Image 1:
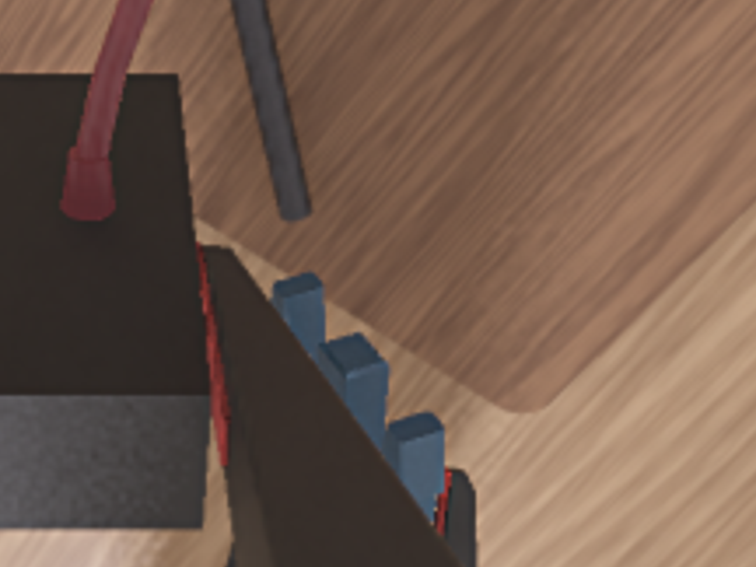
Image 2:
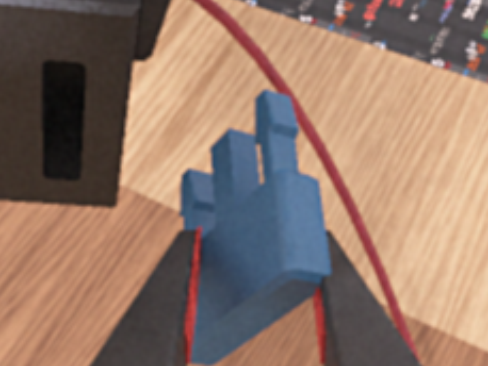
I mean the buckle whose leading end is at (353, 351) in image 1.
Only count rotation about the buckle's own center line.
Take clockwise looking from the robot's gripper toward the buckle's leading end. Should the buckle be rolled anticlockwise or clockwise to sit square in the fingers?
Anticlockwise

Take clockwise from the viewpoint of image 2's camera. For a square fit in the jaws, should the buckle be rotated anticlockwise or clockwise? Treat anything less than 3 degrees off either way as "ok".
Anticlockwise

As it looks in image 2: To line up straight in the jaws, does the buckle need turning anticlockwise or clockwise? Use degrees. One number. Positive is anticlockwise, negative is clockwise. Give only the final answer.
31
